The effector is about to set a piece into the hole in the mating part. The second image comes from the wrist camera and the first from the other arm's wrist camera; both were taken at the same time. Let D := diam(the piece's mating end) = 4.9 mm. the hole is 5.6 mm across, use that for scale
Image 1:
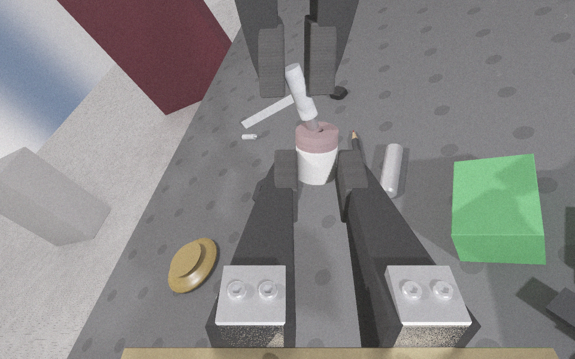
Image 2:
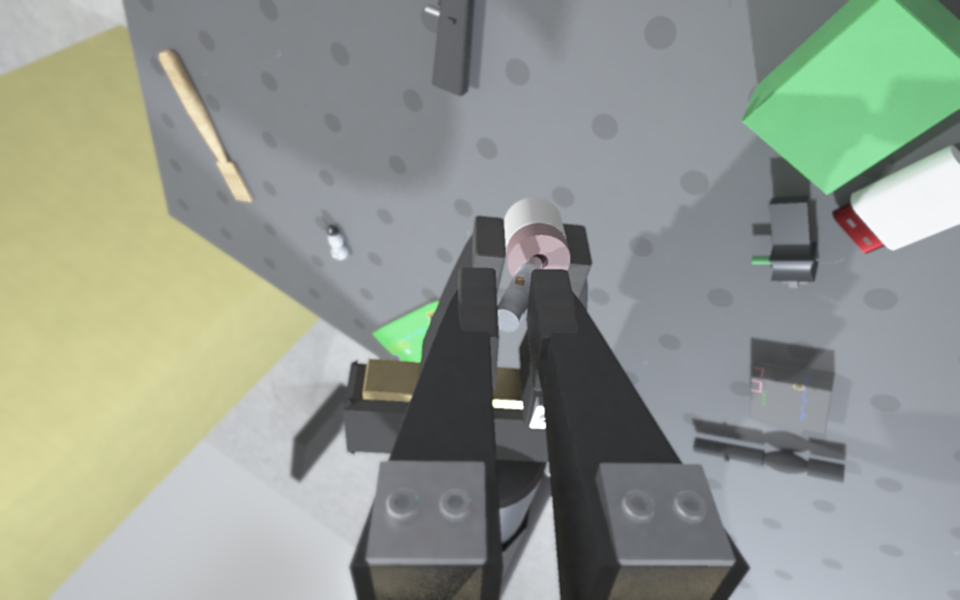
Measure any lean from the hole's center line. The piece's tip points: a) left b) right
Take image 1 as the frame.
b

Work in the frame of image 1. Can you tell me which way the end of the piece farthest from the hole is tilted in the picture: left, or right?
Left

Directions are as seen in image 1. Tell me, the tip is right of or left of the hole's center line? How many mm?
Left, 1.4 mm

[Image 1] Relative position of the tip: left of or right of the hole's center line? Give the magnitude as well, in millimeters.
Left, 1.4 mm

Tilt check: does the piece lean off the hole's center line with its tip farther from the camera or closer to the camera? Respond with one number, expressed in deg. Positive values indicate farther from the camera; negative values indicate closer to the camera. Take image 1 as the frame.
+5

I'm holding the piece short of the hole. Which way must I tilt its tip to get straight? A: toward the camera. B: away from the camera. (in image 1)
A
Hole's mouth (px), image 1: (317, 129)
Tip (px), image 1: (313, 127)
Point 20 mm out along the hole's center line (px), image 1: (318, 85)
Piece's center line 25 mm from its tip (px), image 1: (293, 75)
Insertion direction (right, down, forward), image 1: [0.02, 0.85, 0.53]
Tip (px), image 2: (534, 263)
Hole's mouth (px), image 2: (538, 261)
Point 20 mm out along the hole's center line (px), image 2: (545, 302)
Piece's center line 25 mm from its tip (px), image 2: (509, 312)
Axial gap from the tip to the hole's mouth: 1.0 mm
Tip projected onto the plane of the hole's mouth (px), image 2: (534, 261)
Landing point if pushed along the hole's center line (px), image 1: (313, 129)

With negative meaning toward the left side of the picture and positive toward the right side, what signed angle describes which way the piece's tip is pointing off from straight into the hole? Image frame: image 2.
+20°

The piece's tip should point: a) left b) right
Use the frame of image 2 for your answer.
a
